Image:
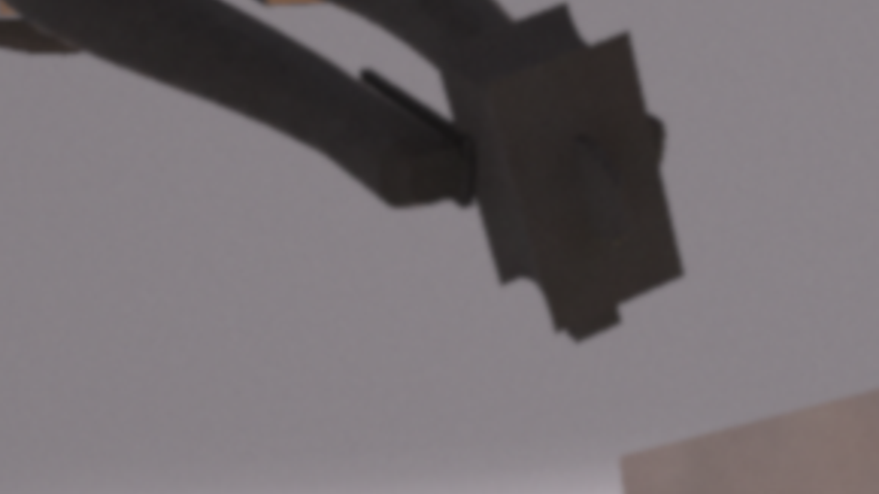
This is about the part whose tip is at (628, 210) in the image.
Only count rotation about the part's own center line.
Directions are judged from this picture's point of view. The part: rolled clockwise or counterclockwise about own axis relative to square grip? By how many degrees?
counterclockwise, 18°

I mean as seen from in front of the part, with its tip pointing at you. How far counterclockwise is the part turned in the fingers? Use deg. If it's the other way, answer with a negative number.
18

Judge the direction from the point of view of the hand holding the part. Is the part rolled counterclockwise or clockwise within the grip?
clockwise
